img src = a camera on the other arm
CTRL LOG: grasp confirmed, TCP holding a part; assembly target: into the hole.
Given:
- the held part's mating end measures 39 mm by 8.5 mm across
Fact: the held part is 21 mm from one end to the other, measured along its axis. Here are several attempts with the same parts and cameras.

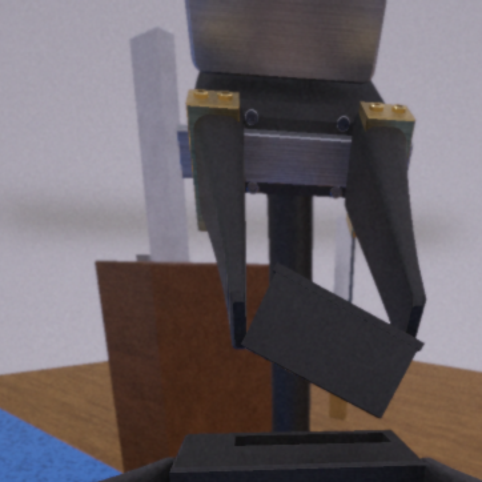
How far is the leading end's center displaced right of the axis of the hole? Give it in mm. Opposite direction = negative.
-0.3
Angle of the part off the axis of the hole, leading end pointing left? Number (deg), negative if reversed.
+27
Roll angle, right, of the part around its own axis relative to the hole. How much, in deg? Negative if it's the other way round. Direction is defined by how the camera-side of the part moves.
-9
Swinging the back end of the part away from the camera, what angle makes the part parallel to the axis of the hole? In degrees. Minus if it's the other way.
-11
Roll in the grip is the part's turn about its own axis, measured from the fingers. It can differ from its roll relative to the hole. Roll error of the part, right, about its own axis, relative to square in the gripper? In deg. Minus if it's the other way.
-7

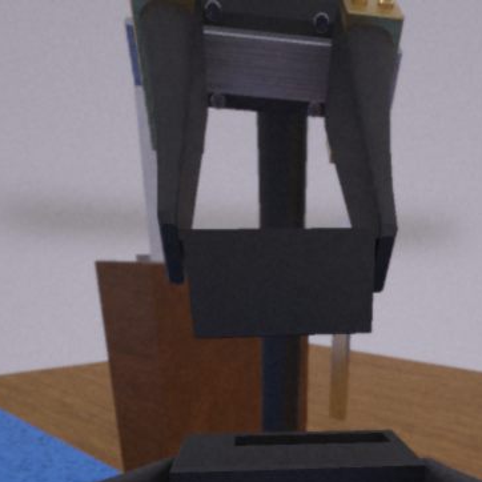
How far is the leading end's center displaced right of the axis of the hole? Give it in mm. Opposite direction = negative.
-6.9
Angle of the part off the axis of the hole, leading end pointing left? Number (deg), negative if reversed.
-1
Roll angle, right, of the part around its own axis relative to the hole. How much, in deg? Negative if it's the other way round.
0
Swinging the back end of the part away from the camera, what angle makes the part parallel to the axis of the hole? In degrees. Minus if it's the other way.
+5
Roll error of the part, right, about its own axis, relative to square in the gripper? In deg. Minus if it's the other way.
0

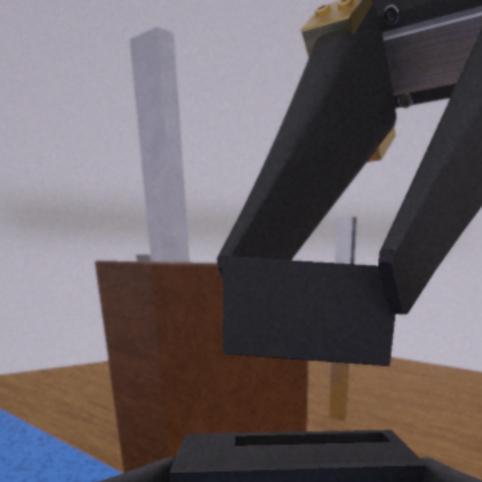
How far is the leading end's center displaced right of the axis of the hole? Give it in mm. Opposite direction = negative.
-1.3
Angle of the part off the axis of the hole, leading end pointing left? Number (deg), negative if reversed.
+3
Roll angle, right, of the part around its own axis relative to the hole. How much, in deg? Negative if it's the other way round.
-12
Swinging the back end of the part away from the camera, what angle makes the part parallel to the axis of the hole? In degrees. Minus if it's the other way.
+1
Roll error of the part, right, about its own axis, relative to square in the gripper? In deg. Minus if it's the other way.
+25

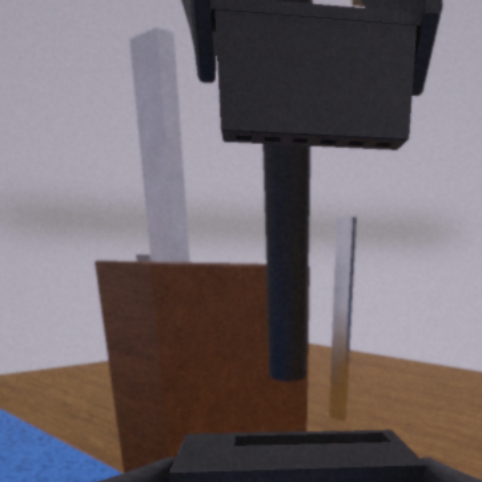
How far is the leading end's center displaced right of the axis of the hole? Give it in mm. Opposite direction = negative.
0.0
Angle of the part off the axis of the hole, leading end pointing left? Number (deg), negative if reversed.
0
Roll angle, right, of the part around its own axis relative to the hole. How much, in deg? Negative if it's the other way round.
0
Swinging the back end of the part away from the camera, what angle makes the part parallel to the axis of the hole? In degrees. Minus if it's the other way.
0
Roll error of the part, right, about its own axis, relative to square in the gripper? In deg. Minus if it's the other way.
0

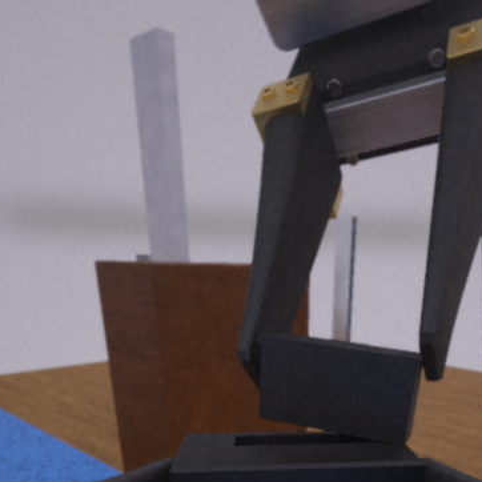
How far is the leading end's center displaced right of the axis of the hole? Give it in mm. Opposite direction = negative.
+5.5
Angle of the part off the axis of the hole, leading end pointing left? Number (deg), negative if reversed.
+4
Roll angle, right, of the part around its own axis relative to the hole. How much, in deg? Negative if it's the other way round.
-27
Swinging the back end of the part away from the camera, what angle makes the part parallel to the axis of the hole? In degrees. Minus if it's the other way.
+4
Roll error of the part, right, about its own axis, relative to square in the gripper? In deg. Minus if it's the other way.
0
